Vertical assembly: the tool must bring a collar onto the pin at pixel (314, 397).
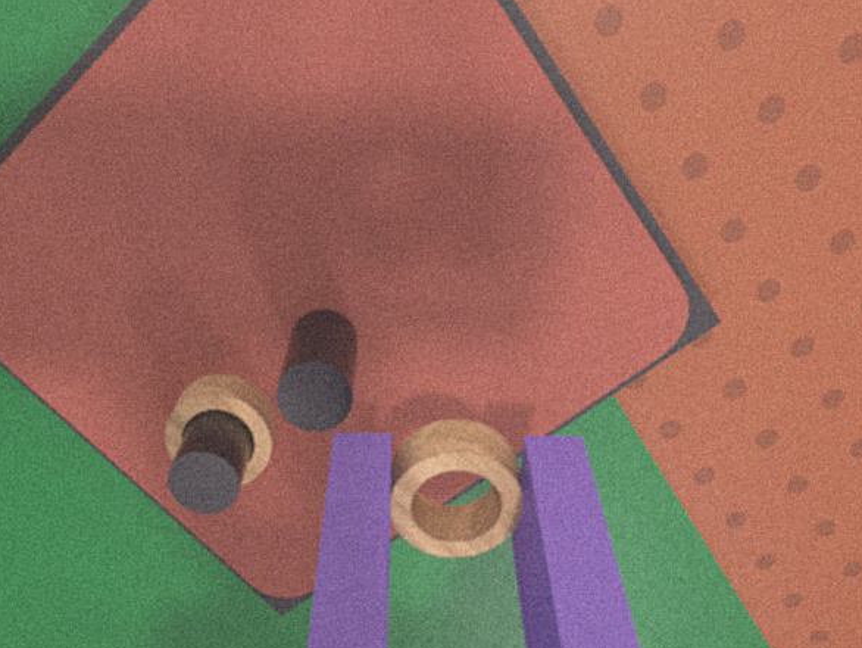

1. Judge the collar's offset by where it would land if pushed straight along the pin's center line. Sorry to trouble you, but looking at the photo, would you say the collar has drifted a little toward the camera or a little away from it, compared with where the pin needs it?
away
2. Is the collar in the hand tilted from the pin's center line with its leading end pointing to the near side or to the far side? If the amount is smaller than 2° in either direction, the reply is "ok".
Near side
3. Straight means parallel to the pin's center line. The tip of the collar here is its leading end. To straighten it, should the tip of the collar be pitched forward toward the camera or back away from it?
The tip should be pitched back away from the camera.
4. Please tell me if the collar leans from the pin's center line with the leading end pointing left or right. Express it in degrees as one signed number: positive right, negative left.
1
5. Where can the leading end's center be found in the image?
(453, 471)
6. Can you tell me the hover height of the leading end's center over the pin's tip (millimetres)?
10.0 mm
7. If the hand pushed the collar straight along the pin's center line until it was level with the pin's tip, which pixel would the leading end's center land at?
(450, 443)
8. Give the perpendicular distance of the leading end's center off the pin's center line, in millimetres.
25.2 mm
